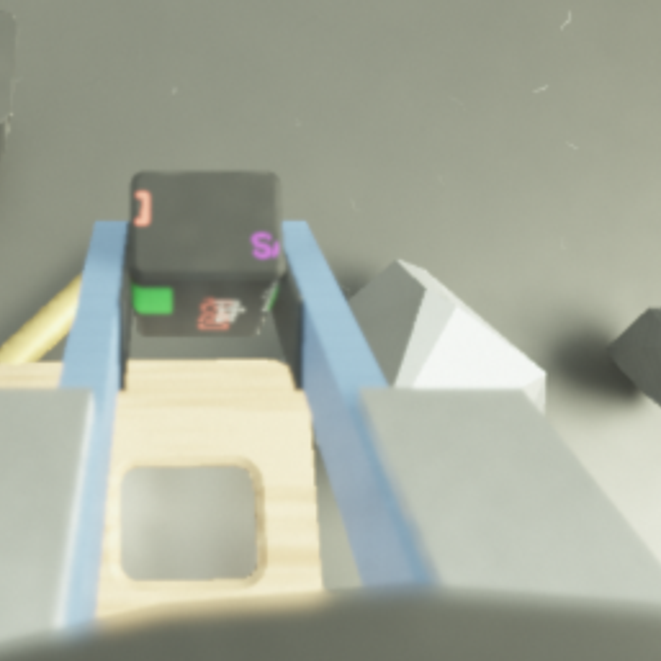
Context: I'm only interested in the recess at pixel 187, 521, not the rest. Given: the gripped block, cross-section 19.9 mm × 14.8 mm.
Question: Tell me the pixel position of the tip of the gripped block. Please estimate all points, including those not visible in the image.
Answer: [197, 291]

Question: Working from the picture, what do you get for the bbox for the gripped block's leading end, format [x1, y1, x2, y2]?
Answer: [141, 252, 255, 332]

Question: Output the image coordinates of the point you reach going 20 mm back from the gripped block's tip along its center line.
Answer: [202, 256]

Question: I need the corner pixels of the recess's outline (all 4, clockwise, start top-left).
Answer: [118, 465], [254, 463], [260, 579], [117, 582]

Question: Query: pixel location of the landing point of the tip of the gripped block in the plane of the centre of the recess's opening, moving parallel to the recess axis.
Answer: [194, 318]

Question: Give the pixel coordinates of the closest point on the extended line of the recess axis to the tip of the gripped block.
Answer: [190, 514]

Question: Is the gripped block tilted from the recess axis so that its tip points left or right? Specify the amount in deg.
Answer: 0°

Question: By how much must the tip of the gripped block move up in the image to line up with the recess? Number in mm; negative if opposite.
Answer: -33.2

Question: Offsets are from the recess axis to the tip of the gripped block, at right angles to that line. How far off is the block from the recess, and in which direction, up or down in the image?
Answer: 33.2 mm up

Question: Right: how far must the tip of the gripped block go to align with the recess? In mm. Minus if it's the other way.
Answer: -1.5

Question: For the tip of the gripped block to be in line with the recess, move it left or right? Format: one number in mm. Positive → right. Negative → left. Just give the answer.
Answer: -1.5
